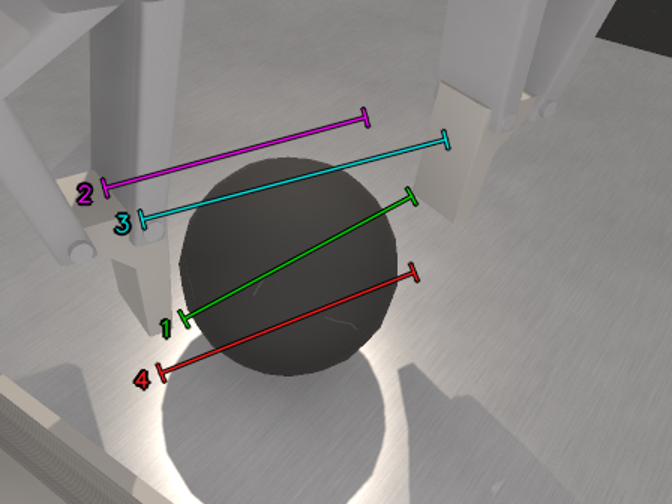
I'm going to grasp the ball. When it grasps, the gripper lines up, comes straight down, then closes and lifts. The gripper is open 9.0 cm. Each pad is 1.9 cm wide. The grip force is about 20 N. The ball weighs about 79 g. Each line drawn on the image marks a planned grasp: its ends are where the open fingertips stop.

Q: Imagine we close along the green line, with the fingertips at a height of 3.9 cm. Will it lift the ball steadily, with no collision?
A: Yes.
